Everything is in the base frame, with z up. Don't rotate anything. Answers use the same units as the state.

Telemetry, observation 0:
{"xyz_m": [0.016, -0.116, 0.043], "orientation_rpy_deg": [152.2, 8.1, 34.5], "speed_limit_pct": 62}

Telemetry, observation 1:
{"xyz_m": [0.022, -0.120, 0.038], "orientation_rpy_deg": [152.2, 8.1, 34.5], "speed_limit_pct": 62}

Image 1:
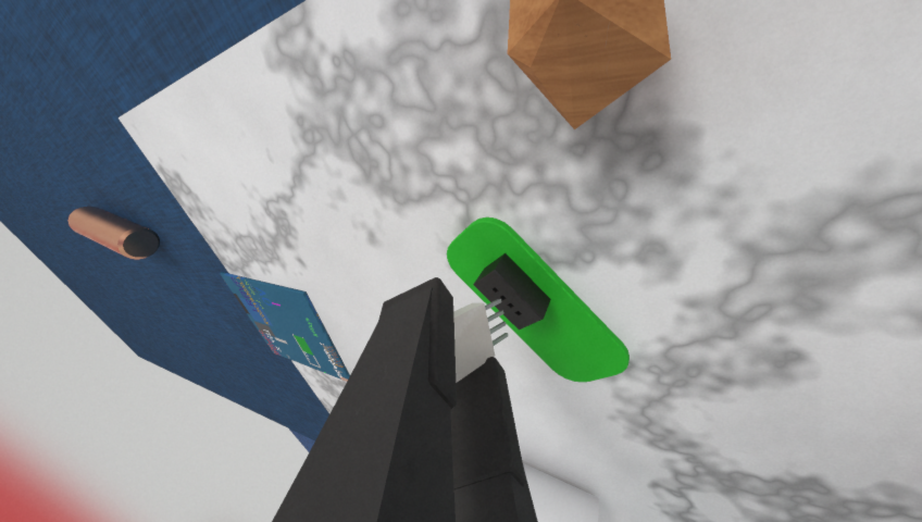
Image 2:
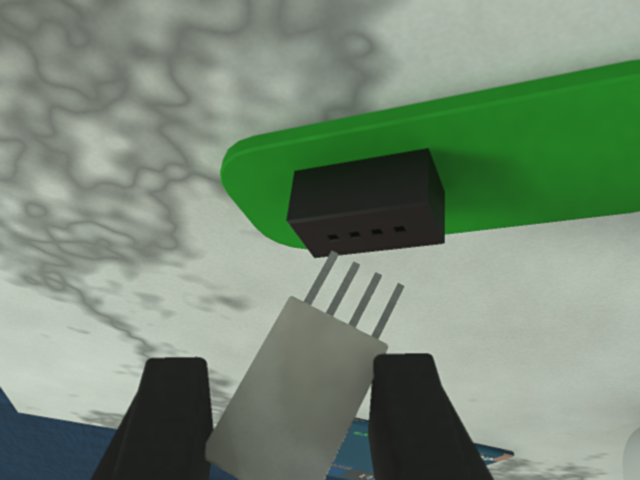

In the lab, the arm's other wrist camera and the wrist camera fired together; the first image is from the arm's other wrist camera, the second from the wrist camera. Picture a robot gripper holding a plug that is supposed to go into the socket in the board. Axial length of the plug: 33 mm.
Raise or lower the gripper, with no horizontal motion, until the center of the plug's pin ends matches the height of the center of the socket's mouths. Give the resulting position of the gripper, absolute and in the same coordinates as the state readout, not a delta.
[0.022, -0.120, 0.031]

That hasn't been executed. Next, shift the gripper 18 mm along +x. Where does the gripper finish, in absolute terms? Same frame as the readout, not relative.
[0.040, -0.120, 0.038]
